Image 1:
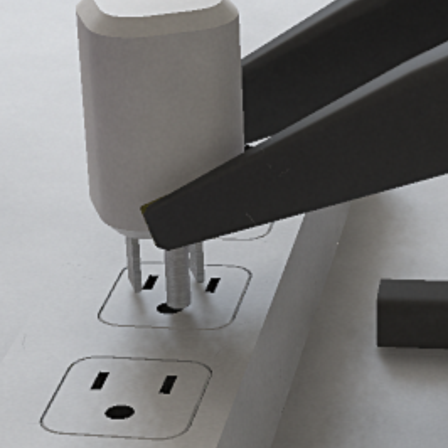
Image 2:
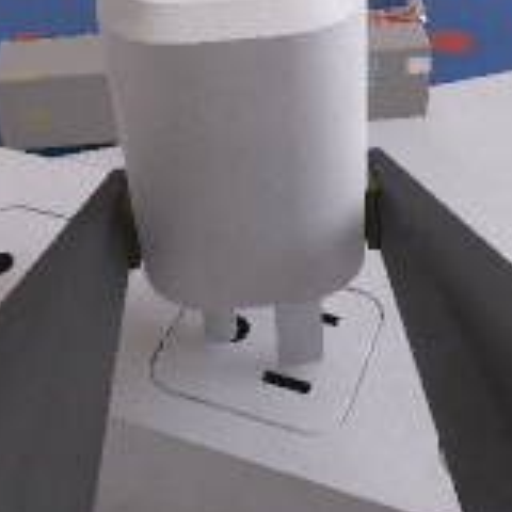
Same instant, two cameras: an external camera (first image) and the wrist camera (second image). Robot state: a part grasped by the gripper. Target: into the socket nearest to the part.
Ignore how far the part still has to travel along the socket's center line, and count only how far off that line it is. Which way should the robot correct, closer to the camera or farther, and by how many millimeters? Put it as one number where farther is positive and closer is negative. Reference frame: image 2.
-0.9 mm
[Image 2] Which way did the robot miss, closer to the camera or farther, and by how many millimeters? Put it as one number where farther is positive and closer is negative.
+0.9 mm
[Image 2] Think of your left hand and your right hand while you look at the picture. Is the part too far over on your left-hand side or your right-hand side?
It's too far over on the left-hand side.
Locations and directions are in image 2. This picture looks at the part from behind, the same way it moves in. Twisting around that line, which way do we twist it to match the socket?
Clockwise.
